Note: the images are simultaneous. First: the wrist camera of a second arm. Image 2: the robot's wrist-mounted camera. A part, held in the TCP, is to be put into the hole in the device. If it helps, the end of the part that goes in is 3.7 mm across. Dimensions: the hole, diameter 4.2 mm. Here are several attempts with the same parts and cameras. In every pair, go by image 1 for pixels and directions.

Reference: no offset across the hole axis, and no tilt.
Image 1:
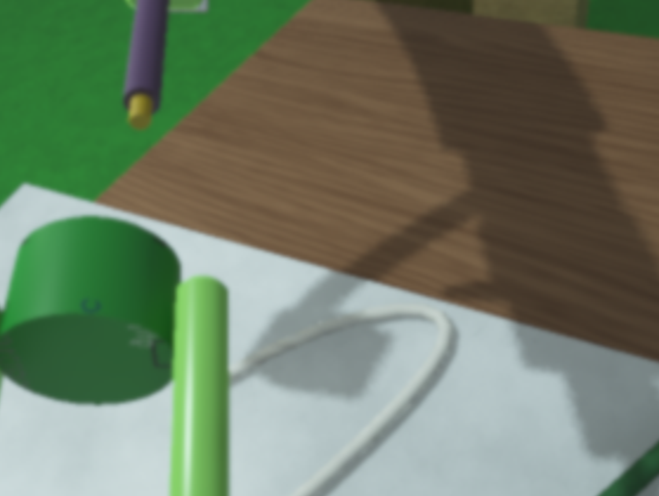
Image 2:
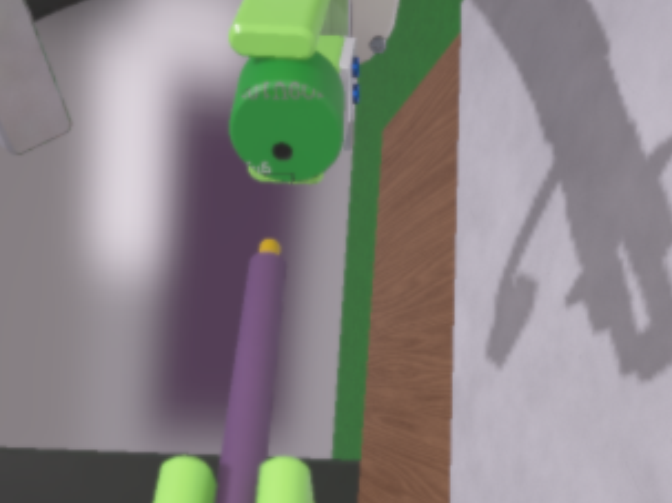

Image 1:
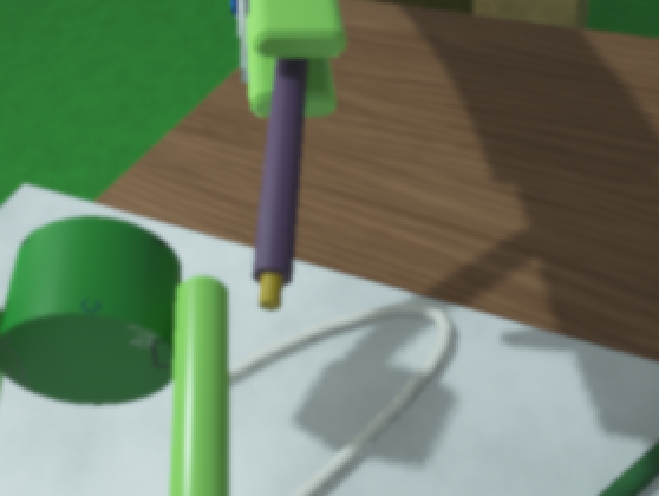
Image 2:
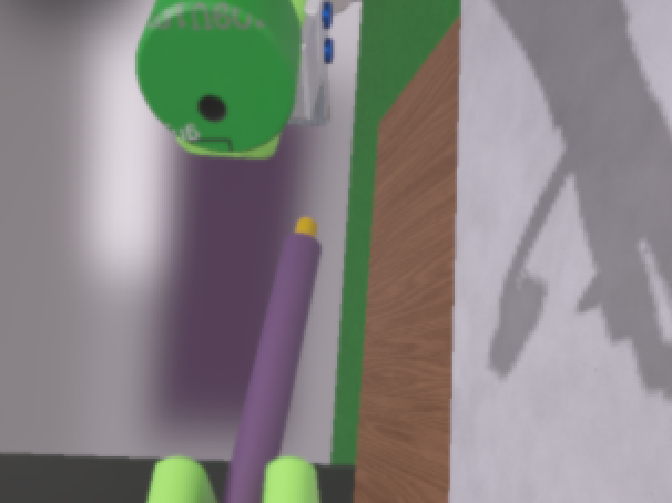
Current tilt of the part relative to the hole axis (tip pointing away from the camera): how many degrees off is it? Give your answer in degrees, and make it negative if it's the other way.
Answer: 7

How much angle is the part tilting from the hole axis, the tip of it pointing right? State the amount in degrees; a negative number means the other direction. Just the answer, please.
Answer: -7

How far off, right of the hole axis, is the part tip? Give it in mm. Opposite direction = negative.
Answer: 22.2

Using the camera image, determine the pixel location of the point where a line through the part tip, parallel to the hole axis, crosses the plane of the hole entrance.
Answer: [270, 311]

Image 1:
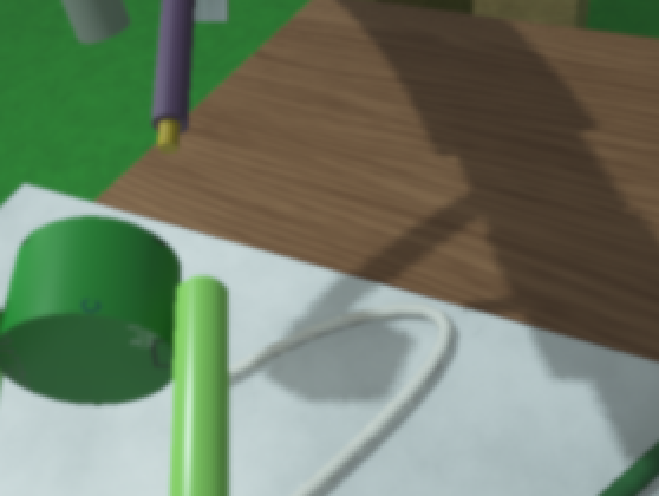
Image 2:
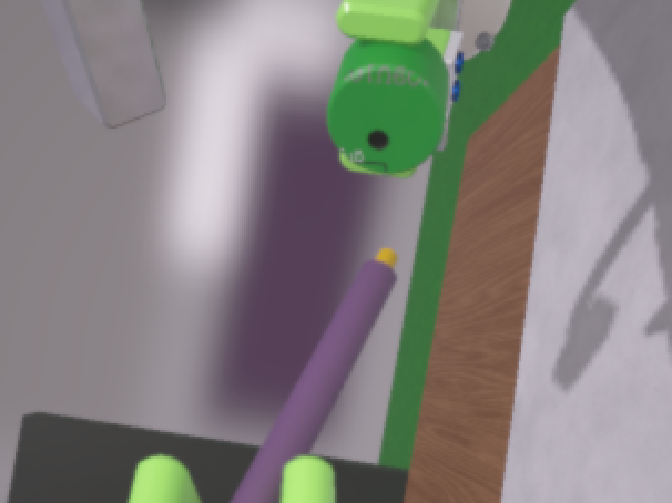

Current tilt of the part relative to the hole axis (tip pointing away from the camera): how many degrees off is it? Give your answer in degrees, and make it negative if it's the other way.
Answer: 14

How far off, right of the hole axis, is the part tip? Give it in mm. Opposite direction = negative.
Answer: 5.4

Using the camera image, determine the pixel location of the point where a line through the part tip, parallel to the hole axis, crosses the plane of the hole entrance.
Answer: [158, 282]

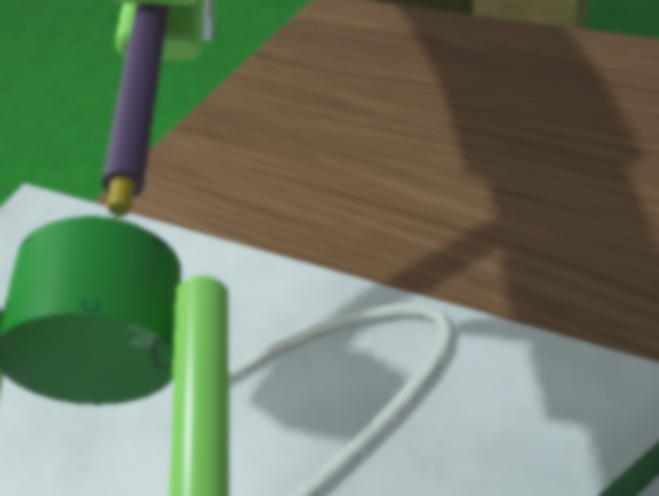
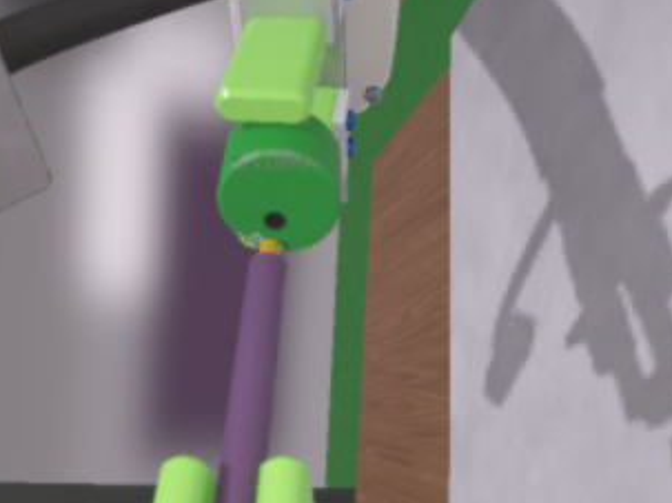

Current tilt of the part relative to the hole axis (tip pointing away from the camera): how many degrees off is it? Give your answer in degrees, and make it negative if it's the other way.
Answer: 1

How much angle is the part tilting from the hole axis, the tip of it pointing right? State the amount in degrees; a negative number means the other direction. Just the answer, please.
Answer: -2

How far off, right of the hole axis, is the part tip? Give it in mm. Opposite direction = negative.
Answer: -1.6

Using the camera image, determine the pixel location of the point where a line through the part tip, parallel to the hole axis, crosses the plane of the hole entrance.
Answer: [112, 259]

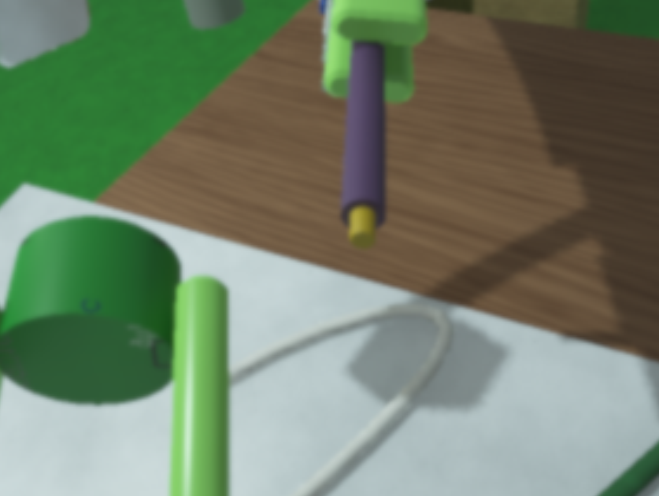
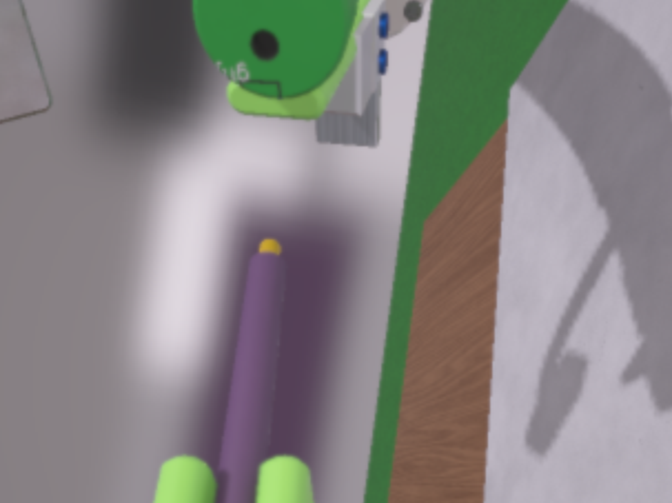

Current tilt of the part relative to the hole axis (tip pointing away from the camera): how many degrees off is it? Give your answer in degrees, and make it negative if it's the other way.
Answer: -5

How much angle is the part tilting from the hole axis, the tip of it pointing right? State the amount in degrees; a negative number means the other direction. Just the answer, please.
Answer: -9

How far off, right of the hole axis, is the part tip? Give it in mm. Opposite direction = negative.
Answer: 34.6

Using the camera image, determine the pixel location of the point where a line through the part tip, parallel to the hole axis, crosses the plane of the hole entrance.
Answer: [364, 252]

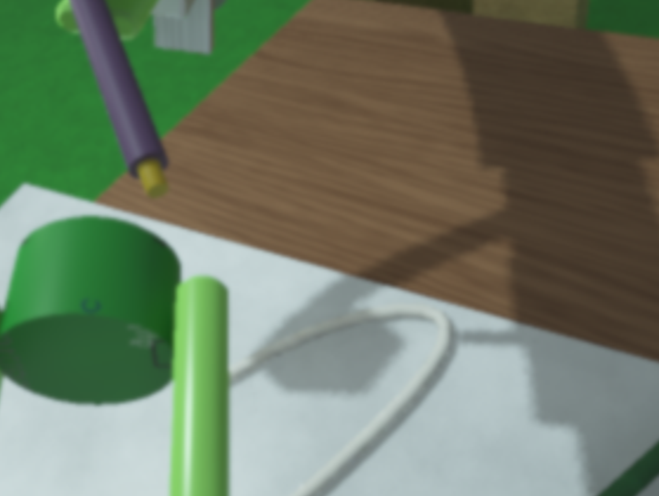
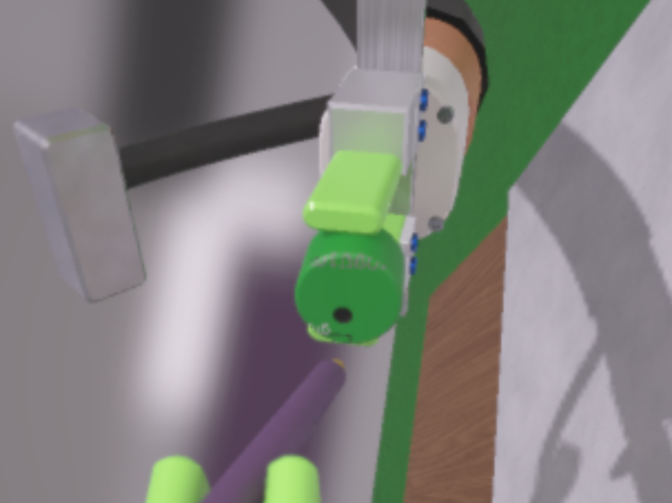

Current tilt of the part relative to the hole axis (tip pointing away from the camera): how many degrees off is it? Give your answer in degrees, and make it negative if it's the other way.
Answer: 5

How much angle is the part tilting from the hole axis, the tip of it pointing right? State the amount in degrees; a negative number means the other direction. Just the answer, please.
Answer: 20

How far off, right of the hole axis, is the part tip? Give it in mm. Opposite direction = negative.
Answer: 4.1

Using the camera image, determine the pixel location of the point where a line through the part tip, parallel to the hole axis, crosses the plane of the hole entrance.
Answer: [152, 260]
